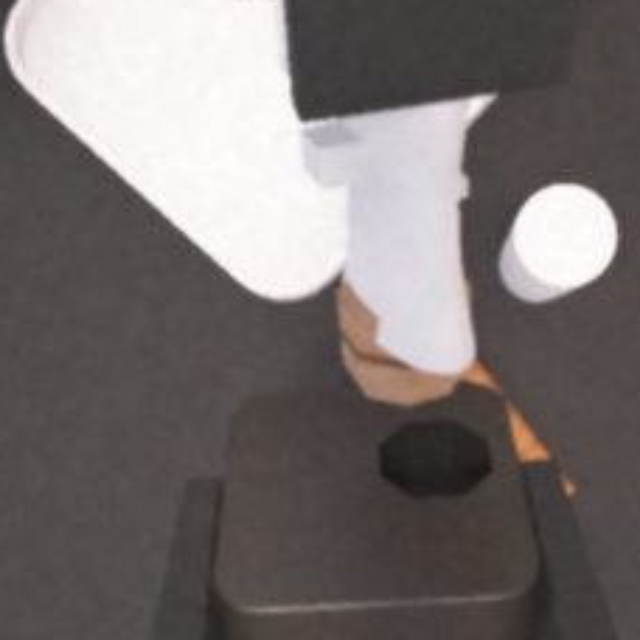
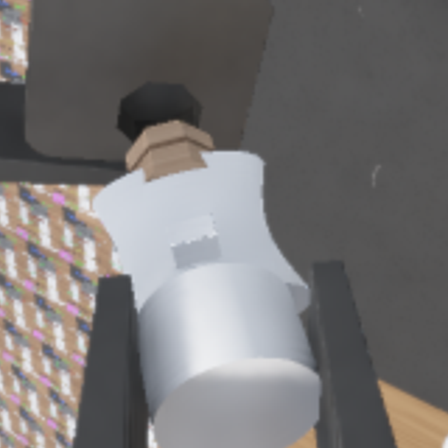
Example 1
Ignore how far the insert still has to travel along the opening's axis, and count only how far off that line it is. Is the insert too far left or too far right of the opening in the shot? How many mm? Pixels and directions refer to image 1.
Left, 3 mm
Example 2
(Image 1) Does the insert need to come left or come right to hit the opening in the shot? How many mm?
Right, 3 mm
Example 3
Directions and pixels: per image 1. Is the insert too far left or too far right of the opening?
left
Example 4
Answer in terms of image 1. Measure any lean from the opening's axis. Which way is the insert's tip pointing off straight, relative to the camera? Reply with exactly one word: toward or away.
toward
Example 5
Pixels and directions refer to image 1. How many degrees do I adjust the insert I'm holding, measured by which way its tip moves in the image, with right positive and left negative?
-2°
